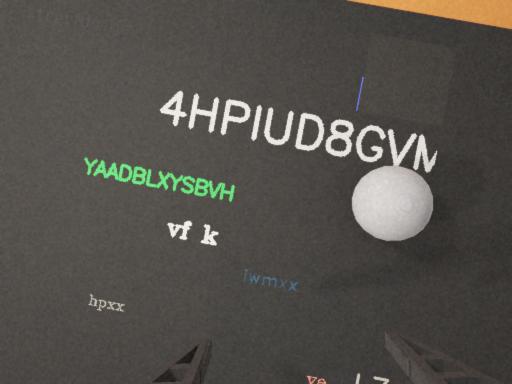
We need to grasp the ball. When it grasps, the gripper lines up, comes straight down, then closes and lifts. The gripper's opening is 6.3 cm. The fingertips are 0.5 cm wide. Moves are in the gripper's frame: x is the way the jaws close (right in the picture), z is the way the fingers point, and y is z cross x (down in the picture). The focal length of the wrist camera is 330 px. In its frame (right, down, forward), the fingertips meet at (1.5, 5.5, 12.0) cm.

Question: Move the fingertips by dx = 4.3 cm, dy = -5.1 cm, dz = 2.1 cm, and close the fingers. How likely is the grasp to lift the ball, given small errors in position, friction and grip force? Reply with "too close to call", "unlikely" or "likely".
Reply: likely

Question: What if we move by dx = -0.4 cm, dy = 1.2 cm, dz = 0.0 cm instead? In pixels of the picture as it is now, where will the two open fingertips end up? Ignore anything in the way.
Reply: (202, 378) and (374, 372)

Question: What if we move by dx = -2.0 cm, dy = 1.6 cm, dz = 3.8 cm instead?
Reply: (185, 341) and (315, 336)

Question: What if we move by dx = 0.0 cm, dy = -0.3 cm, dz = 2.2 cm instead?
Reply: (219, 315) and (366, 309)

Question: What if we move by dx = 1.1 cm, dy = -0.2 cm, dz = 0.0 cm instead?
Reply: (240, 340) and (414, 333)
